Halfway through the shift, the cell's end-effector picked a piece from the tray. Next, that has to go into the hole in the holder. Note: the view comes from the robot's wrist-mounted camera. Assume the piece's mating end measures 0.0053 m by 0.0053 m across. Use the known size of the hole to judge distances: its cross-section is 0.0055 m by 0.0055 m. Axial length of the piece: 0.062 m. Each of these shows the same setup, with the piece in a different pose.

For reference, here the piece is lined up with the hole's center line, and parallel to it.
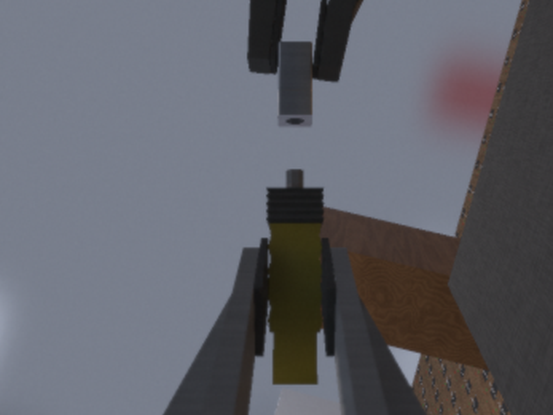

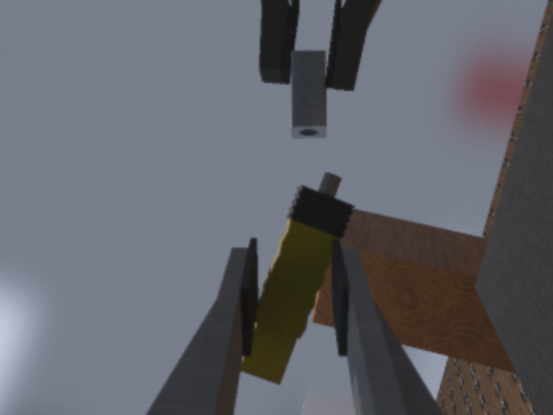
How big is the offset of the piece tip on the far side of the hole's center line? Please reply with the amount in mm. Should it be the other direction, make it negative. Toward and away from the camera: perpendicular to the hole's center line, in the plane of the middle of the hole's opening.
2
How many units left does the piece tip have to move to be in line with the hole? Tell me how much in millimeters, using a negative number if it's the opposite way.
7
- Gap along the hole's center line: 13 mm

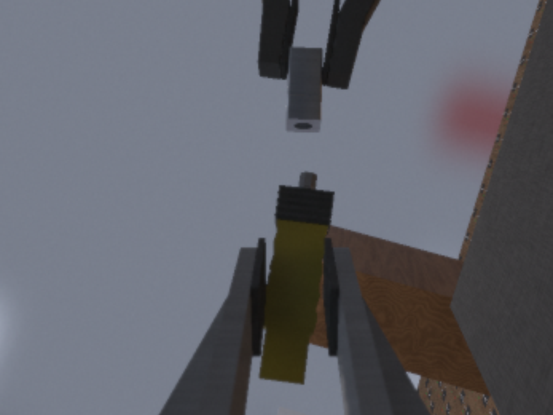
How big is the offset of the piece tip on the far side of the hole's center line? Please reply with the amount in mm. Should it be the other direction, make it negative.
4
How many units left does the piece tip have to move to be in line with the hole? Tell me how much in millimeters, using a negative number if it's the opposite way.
2
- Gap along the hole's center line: 15 mm

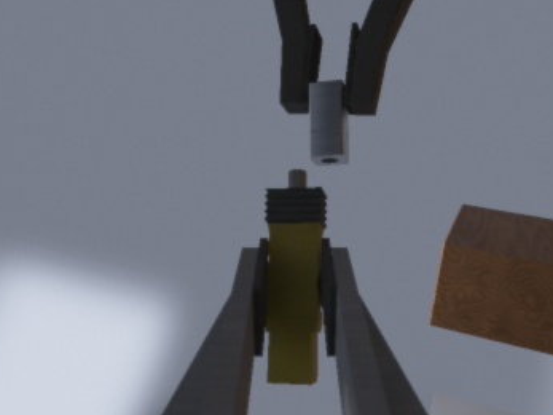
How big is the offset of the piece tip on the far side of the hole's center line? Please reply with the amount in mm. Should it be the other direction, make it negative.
-1
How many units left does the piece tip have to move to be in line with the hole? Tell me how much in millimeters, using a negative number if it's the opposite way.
-10
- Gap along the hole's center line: 4 mm
